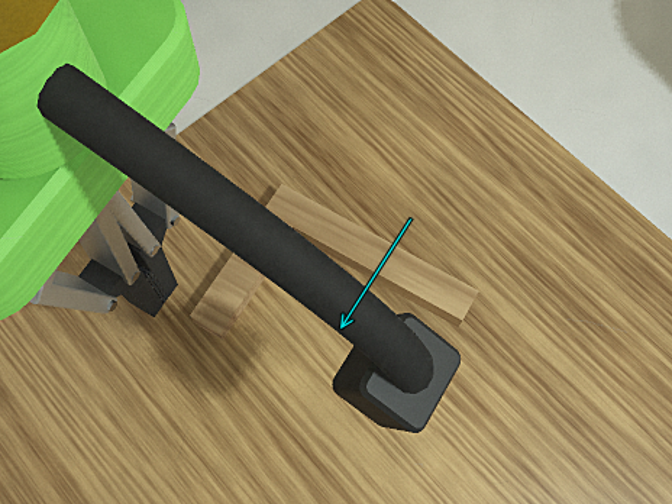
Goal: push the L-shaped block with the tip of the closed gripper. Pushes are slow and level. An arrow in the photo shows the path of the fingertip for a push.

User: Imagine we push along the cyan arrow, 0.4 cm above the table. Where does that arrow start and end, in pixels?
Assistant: From (410, 219) to (341, 327)

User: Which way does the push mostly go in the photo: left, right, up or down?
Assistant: down

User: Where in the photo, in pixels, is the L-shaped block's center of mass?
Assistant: (322, 261)

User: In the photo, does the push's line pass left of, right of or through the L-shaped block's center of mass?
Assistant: Right of it

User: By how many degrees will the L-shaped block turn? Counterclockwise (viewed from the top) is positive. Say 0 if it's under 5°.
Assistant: -43
